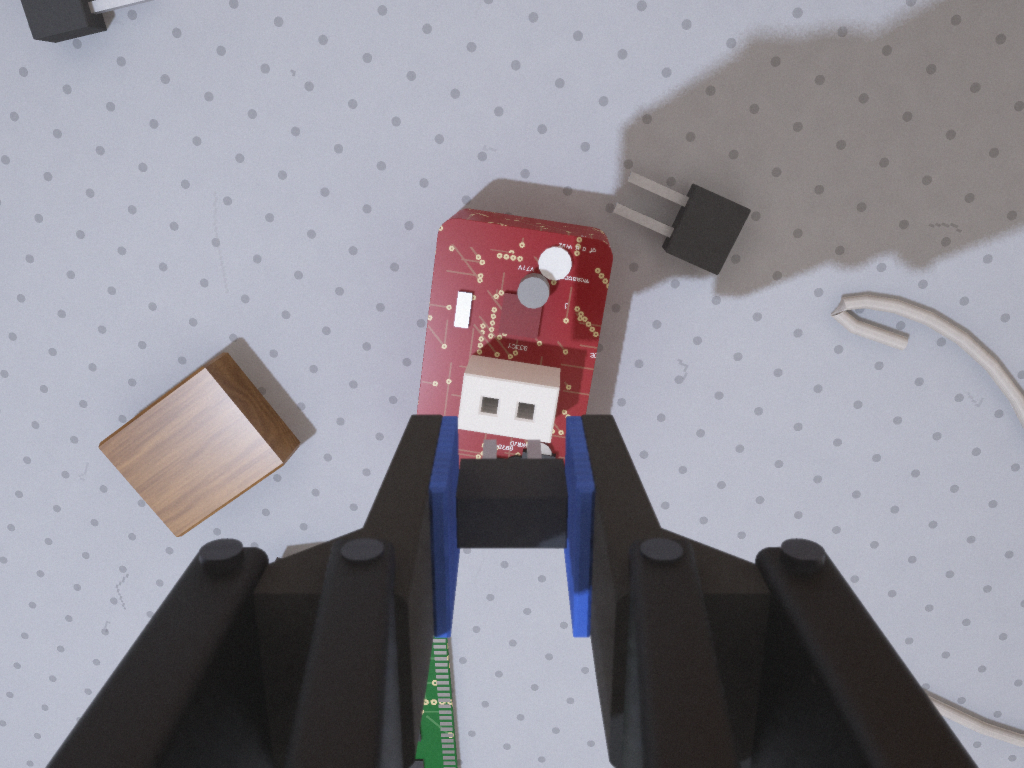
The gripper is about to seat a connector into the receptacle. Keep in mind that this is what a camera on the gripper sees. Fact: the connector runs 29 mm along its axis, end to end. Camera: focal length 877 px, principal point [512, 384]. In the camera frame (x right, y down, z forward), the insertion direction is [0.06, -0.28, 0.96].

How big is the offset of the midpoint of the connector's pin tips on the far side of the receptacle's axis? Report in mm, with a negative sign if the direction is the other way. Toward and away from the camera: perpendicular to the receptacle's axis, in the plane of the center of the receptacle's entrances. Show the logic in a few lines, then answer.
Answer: Tip at [511, 445], receptacle at [507, 408]
Gap along the axis ≈ 30.7 mm
Pushed straight in, it lands at [520, 395]
Its miss has a component of 15.4 px to the near side
Scale that way ≈ 4.37 px/mm
Offset = 15.4 / 4.37 = 3.5 mm
=> -3.5
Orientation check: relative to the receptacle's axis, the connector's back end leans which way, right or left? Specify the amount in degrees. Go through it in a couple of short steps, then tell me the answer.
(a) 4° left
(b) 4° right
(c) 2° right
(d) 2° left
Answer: Tip at [511, 445]
20 mm back along its center line: [511, 495]
If it were straight, that would be at [504, 488]
The difference has a component of 8.9 px right
At about 6.17 px/mm, that's 8.9 / 6.17 = 1.4 mm
Its back end leans asin(1.4 / 20) = 4° that way, so its tip points left
=> b
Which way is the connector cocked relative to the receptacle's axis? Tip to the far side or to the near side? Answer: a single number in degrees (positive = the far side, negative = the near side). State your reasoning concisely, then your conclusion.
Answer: Tip at [511, 445]
20 mm back along its center line: [511, 495]
If it were straight, that would be at [504, 488]
The difference has a component of 5.5 px to the far side
At about 5.68 px/mm, that's 5.5 / 5.68 = 1.0 mm
Its back end leans asin(1.0 / 20) = 3° that way, so its tip points to the near side
=> -3
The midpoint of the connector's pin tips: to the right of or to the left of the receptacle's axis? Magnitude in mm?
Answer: right, 2.3 mm
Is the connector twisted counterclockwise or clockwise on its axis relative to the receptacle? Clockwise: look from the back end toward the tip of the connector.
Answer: counterclockwise
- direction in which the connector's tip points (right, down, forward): [0.00, -0.34, 0.94]
